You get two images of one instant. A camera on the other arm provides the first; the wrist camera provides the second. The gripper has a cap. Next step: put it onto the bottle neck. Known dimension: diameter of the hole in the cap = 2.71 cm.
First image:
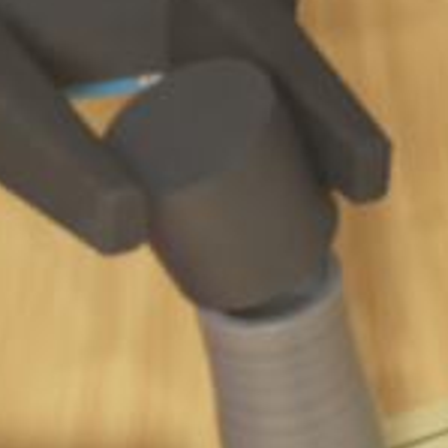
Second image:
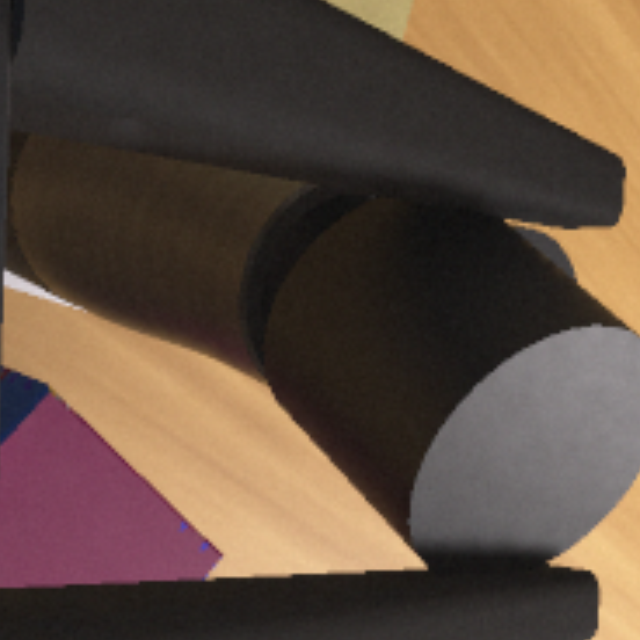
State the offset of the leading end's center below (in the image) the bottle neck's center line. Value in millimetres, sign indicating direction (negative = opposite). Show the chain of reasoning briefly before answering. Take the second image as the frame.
Leading end at [392, 314], bottle neck at [345, 291]
Gap along the axis ≈ 8.2 mm
Pushed straight on, it lands at [345, 294]
Its miss has a component of 2.4 px toward the bottom of the picture
Scale that way ≈ 9.19 px/mm
Offset = 2.4 / 9.19 = 0.3 mm
Final answer: 0.3
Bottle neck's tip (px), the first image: [266, 279]
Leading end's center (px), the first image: [256, 241]
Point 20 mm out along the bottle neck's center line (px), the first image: [244, 182]
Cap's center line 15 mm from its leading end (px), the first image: [217, 179]
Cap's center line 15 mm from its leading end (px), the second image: [472, 391]
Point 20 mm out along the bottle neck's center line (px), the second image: [466, 343]
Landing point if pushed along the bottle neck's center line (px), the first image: [264, 280]

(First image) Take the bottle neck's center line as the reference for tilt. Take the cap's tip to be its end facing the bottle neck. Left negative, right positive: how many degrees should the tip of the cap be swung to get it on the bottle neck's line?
-15°
